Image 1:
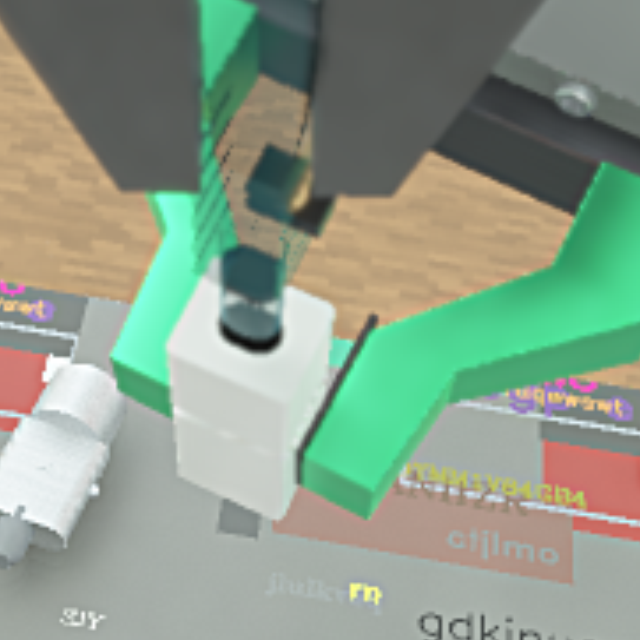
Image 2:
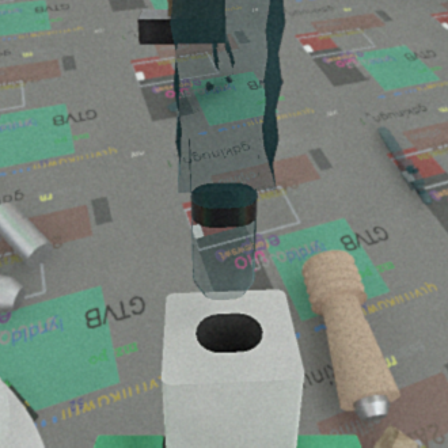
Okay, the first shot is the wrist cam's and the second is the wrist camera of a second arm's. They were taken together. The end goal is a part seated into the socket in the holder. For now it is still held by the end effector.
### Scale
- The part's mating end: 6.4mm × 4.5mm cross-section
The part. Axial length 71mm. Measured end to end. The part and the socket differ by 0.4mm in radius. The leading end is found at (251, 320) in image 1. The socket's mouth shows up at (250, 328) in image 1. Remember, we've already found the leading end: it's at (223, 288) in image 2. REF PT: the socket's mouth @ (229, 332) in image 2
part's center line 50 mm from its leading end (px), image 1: (258, 41)
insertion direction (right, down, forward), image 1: [0.03, 0.47, 0.88]
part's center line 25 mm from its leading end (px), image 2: (224, 58)
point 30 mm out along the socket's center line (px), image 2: (233, 62)
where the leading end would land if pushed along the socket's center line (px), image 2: (223, 323)
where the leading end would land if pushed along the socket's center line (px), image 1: (250, 340)

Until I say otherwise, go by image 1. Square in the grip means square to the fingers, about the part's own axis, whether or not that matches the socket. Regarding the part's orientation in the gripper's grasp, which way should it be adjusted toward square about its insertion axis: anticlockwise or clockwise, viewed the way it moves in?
Anticlockwise

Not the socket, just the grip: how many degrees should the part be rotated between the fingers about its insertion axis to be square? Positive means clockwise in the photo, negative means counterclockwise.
-24°

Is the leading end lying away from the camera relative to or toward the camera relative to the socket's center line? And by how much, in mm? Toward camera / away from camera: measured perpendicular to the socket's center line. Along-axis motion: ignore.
toward, 1.3 mm

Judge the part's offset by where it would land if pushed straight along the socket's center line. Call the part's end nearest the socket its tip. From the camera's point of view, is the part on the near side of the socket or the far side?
The near side.

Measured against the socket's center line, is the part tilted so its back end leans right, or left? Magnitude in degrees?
0 degrees
